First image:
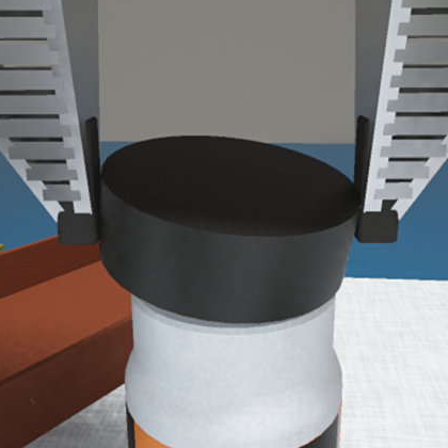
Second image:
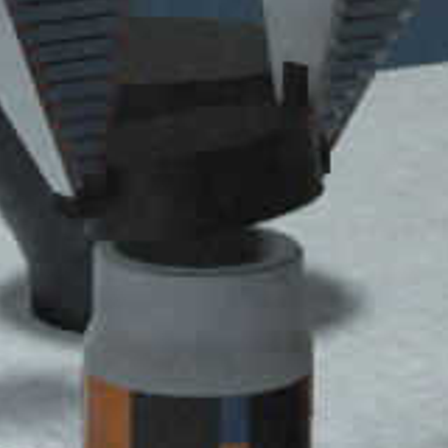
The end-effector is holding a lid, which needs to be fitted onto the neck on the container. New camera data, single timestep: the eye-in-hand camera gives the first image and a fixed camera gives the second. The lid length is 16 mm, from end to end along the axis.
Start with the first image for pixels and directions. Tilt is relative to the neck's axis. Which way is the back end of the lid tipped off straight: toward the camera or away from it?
The back end is tipped toward the camera.
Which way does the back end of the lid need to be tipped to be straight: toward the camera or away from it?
The back end needs to be tipped away from the camera.
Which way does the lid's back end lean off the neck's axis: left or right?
right
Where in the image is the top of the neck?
(233, 280)
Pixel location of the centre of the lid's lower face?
(222, 250)
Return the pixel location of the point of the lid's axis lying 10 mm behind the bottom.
(228, 204)
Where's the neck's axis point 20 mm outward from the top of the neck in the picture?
(233, 183)
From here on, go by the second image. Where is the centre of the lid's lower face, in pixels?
(204, 209)
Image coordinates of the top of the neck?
(198, 245)
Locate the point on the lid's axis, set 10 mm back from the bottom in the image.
(195, 160)
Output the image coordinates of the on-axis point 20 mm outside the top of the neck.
(199, 145)
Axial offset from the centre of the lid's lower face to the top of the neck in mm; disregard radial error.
7 mm
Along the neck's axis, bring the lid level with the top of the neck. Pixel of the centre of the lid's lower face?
(204, 243)
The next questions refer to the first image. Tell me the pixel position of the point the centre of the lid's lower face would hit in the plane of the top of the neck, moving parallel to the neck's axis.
(223, 281)
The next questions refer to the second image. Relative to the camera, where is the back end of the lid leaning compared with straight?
Away from the camera
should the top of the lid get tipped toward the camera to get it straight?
yes
